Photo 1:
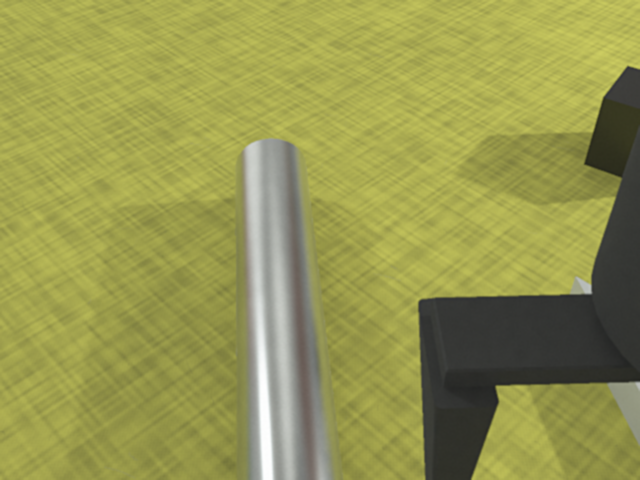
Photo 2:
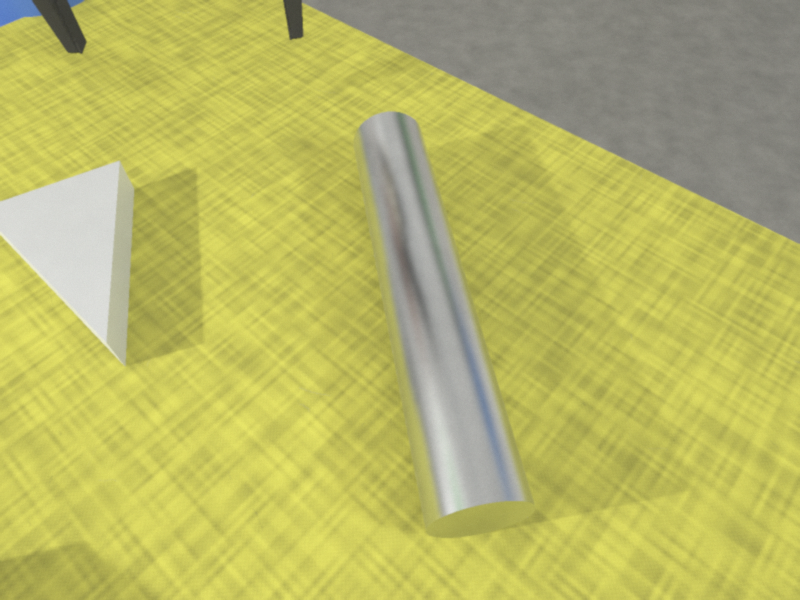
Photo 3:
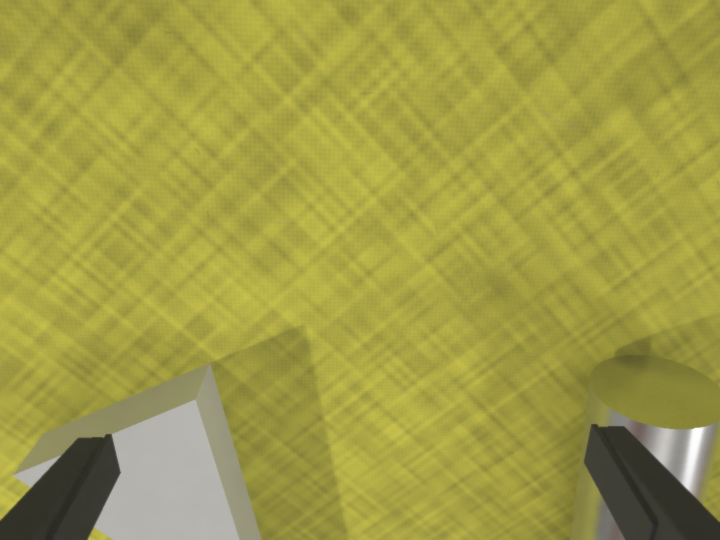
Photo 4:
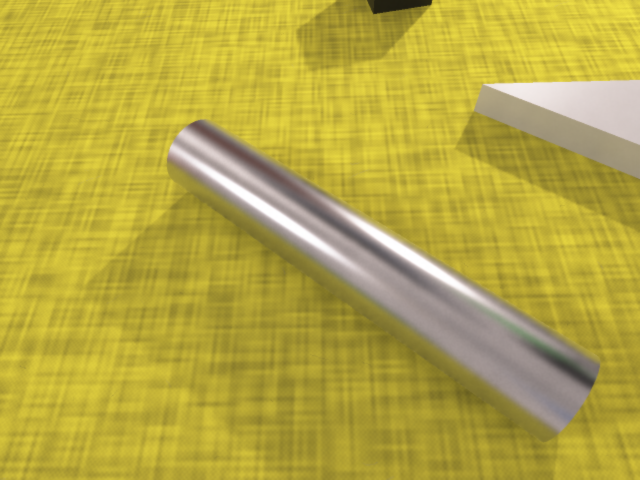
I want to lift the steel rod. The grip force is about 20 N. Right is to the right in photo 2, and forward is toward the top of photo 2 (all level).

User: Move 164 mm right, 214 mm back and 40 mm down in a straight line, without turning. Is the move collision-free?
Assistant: Yes
